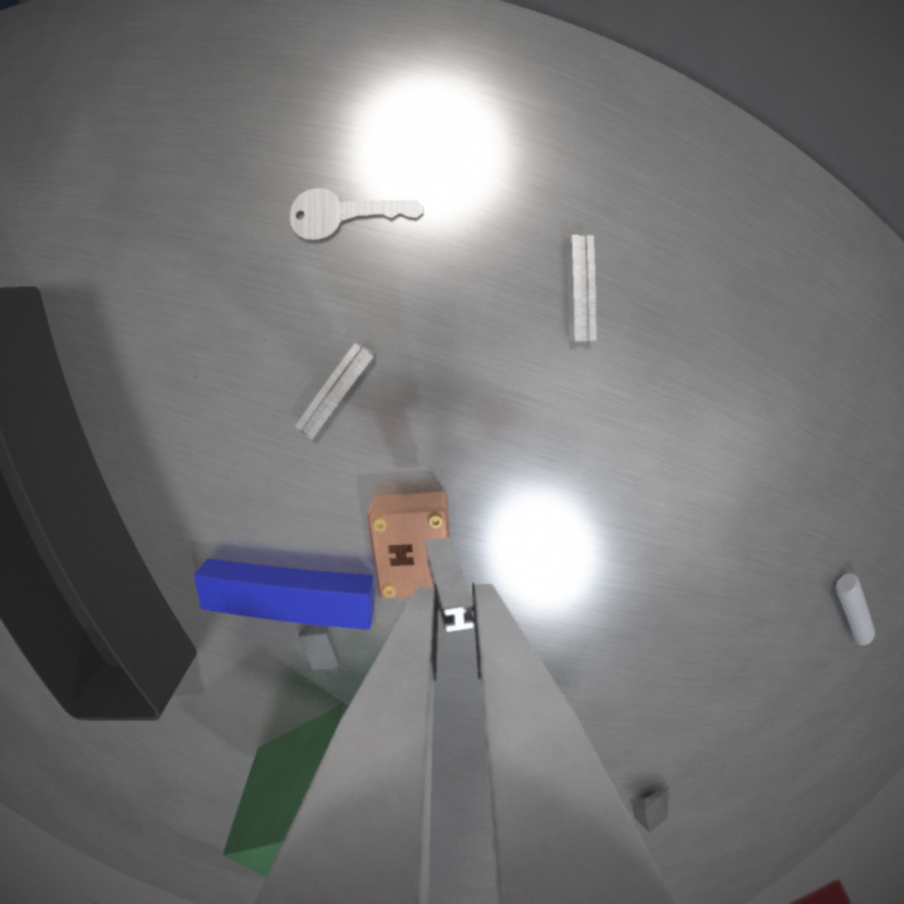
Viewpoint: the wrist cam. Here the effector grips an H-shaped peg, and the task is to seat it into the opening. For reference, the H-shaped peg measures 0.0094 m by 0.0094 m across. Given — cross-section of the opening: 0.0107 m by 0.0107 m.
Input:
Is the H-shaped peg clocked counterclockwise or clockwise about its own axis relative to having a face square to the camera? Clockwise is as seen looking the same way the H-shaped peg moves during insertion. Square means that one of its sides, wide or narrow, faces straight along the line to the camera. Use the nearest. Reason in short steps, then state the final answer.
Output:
Across its tip, its midline runs from (427, 549) to (448, 547)
Square to the camera, that would run from (427, 551) to (447, 545)
So it's rolled about 10° clockwise
Answer: clockwise

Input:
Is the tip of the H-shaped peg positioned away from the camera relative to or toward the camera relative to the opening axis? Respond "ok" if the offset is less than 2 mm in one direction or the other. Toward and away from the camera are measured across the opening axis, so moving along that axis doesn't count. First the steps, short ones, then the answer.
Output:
Tip at (437, 548), opening at (401, 555)
Gap along the axis ≈ 20.0 mm
Pushed straight in, it lands at (437, 525)
Its miss has a component of 32.1 px toward the camera
Scale that way ≈ 2.05 px/mm
Offset = 32.1 / 2.05 = 15.7 mm
Answer: toward

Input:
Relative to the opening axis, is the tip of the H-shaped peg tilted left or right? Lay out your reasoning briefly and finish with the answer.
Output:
Tip at (437, 548)
30 mm back along its center line: (450, 591)
If it were straight, that would be at (438, 591)
The difference has a component of 12.6 px right
At about 3.04 px/mm, that's 12.6 / 3.04 = 4.1 mm
Its rear end leans asin(4.1 / 30) = 8° that way, so its tip points left
Answer: left
